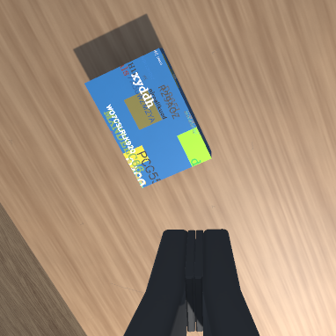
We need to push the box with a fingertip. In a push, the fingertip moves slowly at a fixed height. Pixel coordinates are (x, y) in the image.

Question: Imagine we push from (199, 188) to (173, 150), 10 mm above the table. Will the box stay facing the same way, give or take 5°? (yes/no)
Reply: yes
